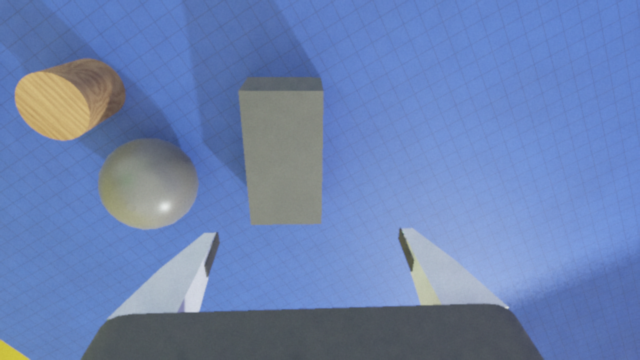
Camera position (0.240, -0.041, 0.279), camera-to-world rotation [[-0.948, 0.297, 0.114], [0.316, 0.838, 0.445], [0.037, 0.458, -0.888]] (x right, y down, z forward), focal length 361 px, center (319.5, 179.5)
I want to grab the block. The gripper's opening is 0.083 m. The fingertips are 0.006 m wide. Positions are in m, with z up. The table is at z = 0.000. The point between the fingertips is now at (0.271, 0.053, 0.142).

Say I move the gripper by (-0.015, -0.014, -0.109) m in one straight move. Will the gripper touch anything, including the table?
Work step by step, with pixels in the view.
Path of the gripper's tip: (309, 235) to (321, 122)
Height above the table: 0.142 m to 0.034 m
After 0.102 m, a finger hits the block at (258, 125).
Answer: Yes.

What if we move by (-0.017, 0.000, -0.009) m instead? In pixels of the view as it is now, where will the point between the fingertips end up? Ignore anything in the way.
(343, 214)

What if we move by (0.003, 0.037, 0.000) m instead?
(327, 292)

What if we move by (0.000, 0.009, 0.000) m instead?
(315, 249)

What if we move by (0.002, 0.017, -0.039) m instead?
(315, 218)

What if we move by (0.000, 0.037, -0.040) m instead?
(329, 243)

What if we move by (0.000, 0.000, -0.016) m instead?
(309, 215)

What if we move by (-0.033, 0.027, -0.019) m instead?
(385, 236)
